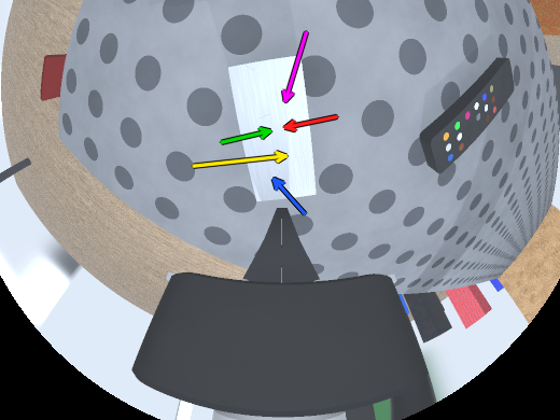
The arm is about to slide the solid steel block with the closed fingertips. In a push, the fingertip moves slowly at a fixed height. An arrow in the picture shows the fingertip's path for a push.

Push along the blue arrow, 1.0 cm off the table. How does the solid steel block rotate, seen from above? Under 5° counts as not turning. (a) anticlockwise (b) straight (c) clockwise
c
